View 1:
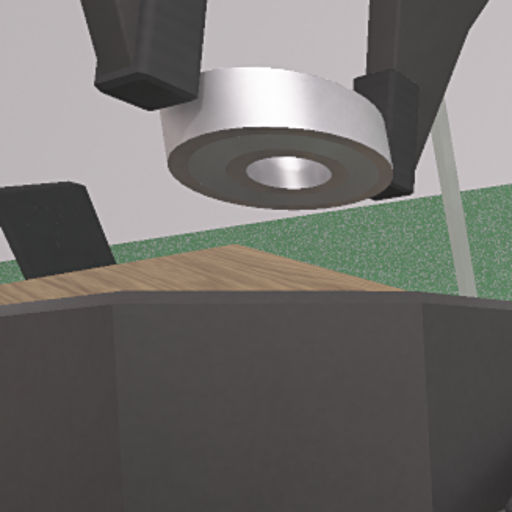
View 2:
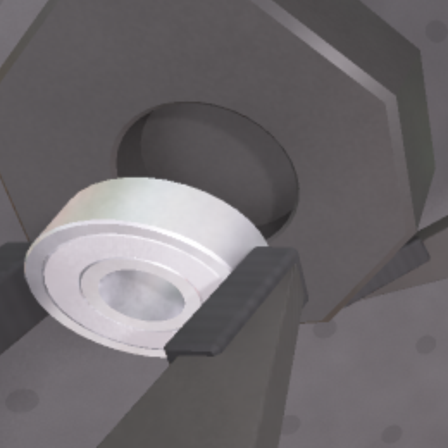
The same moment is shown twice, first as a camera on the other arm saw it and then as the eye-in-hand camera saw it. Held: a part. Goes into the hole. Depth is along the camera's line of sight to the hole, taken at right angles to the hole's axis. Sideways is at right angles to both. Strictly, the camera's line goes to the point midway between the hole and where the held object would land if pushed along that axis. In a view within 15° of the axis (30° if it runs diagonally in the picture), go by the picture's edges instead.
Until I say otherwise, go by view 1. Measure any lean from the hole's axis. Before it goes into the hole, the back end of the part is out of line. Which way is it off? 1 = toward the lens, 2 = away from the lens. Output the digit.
2
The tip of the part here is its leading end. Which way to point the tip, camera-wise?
Away from the camera.
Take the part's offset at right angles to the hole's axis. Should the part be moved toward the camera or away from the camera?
away from the camera
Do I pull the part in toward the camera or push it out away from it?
Push it out away from the camera, 1.3 mm.
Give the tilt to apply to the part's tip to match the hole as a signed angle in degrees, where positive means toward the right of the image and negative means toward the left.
-5°
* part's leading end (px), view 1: (290, 173)
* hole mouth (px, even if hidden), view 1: (321, 313)
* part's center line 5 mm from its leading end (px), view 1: (284, 138)
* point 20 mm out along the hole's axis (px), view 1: (313, 167)
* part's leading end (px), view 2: (171, 250)
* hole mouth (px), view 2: (207, 182)
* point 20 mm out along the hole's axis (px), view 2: (139, 255)
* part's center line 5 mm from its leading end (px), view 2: (152, 279)
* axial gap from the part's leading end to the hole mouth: 18.5 mm
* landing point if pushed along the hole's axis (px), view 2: (228, 184)
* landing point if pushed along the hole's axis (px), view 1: (297, 313)
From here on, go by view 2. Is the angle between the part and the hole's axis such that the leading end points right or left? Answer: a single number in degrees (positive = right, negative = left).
-7
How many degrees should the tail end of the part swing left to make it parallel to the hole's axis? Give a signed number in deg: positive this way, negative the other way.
7
